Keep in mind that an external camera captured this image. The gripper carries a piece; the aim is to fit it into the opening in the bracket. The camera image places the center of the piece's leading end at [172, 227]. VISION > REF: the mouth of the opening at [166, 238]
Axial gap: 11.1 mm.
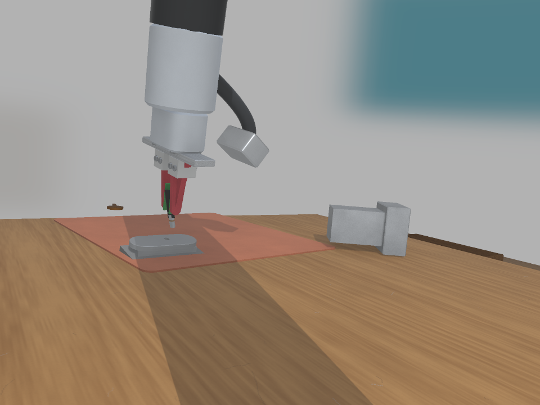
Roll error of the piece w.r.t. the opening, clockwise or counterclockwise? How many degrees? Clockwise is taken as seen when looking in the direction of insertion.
Unclear from this view: somewhere between 24° clockwise and 54° counterclockwise. A closer look or another angle would help.
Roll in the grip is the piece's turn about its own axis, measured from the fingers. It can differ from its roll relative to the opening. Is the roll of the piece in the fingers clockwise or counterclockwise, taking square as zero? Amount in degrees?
Can't tell exactly from this view: somewhere between 30° clockwise and 47° counterclockwise. I'd look again from closer, or from another side.
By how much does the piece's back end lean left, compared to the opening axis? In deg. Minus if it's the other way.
14
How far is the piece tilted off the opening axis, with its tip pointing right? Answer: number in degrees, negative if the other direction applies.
14
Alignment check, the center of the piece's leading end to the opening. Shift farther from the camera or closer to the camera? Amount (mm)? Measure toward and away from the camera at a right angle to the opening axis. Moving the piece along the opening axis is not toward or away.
Can't tell exactly from this view: probably between 6.0 mm closer and 6.0 mm farther. I'd look again from closer, or from another side.
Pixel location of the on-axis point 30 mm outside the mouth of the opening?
[170, 208]
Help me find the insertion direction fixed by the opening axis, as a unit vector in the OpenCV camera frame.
[-0.17, 0.96, 0.24]
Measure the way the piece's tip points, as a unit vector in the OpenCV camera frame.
[0.06, 0.95, 0.29]
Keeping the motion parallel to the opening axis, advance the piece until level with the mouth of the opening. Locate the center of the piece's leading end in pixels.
[171, 238]
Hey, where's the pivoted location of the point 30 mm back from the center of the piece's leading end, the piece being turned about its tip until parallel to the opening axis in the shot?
[176, 197]
